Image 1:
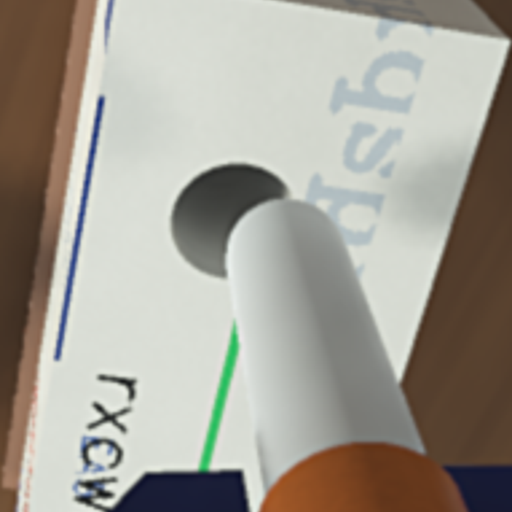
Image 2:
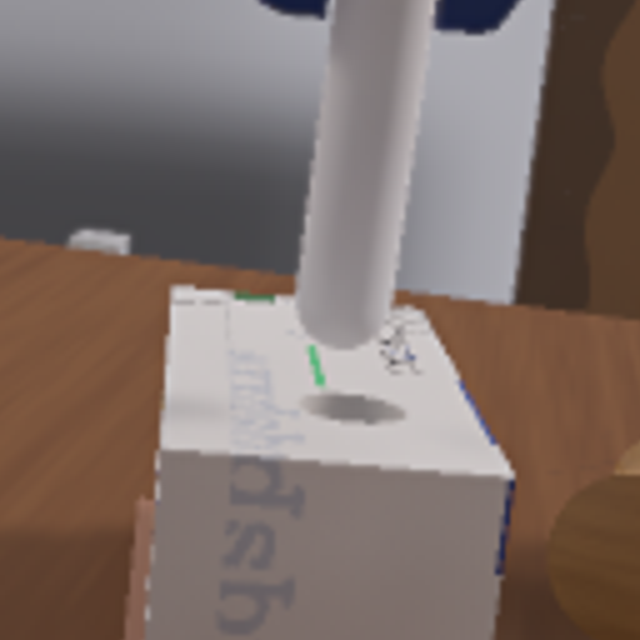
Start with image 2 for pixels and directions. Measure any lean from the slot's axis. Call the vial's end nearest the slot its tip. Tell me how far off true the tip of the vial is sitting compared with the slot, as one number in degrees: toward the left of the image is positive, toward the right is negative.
2°

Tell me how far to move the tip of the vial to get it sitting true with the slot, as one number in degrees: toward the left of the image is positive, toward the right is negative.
-2°

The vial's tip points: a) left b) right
a

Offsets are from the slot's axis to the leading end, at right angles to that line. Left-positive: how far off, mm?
2.5 mm

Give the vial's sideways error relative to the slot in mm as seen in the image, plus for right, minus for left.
-2.5 mm

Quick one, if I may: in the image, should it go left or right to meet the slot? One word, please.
right

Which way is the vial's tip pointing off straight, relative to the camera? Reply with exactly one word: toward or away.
away

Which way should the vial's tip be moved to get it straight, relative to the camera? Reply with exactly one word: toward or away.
toward

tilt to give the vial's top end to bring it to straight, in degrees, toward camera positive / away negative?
-2°

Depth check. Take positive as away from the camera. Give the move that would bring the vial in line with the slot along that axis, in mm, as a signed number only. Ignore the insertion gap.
+3.5
